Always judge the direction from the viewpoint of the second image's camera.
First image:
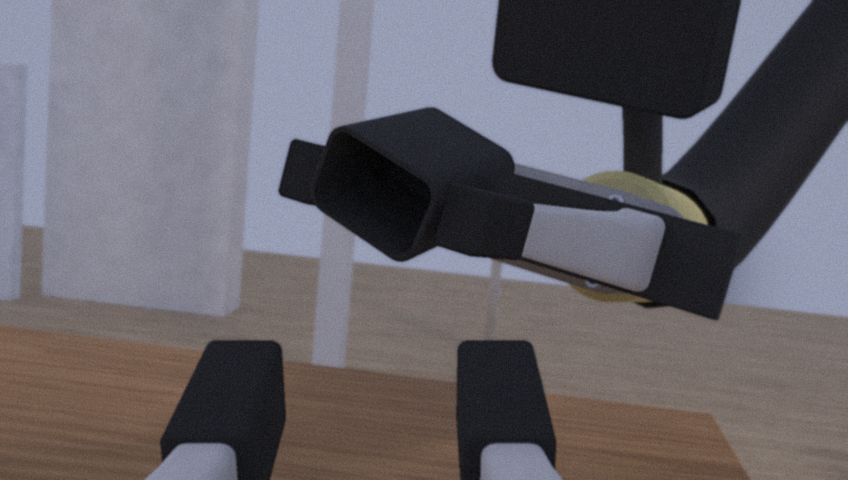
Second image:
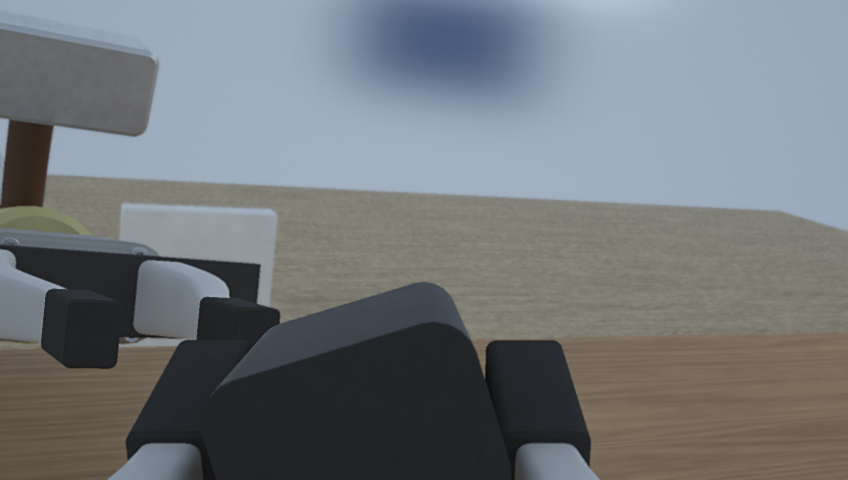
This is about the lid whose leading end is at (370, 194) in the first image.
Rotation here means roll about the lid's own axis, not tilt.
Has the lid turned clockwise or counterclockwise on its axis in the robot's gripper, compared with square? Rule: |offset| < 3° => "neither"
counterclockwise
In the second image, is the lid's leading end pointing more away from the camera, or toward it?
away
